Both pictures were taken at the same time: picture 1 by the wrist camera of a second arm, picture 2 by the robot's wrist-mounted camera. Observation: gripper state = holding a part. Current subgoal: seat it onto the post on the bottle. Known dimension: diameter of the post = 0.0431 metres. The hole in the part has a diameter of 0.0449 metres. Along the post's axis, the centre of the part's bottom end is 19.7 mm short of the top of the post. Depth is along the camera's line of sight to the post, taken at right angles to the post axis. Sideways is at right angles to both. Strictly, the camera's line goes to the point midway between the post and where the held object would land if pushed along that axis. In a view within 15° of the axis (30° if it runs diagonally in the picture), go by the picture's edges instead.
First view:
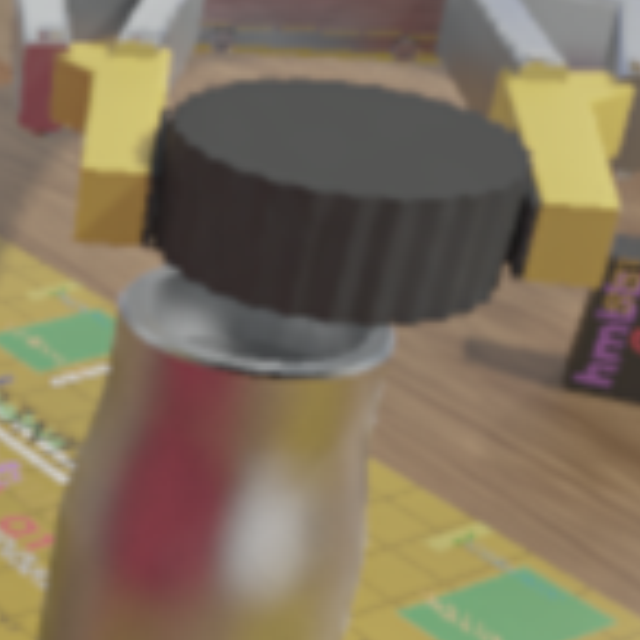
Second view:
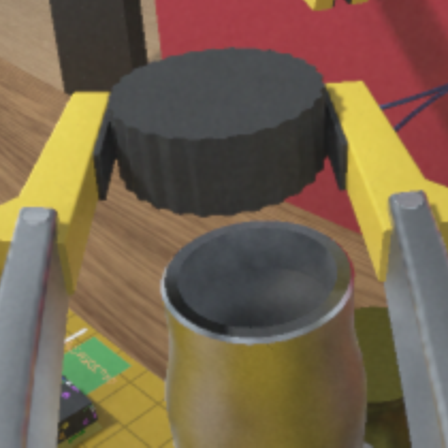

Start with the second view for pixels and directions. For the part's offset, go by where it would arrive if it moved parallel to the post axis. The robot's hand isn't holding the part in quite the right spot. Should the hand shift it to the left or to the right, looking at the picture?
It should shift it to the right.

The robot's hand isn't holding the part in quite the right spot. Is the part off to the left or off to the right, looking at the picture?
It's off to the left.

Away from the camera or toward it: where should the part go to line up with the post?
Toward it

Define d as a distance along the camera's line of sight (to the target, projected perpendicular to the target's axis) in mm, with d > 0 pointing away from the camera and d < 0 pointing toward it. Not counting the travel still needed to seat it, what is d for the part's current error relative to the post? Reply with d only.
20.2
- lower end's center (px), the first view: x=319, y=253
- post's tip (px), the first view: x=255, y=312
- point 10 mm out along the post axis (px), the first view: x=267, y=256
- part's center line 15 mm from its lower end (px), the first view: x=342, y=156
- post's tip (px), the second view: x=257, y=273
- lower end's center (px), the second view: x=222, y=157
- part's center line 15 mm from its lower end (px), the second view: x=216, y=100
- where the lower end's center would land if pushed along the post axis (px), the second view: x=229, y=224
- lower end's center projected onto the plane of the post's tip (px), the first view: x=291, y=373

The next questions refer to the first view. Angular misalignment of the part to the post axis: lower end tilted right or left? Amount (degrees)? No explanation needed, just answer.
0°
